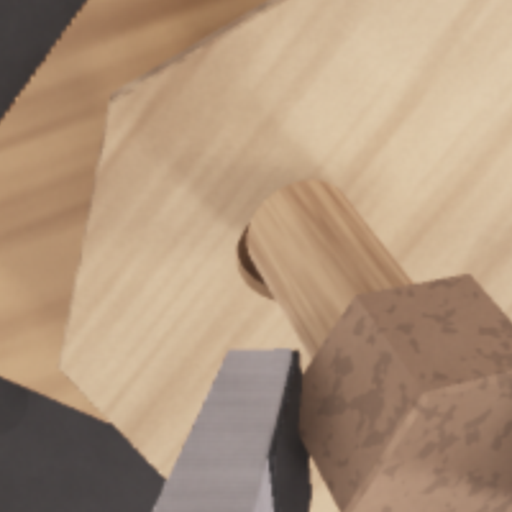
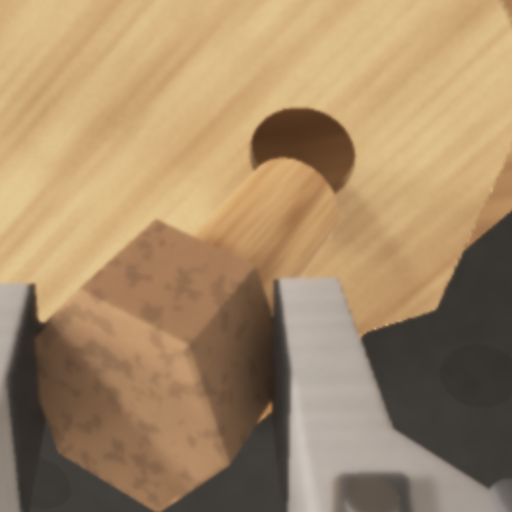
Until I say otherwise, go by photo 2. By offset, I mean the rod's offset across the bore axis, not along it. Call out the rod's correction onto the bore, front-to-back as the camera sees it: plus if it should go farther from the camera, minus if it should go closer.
-6.6 mm
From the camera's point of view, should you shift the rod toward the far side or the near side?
The near side
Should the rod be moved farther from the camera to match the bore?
No
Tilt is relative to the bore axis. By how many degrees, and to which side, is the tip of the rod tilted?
18° to the right
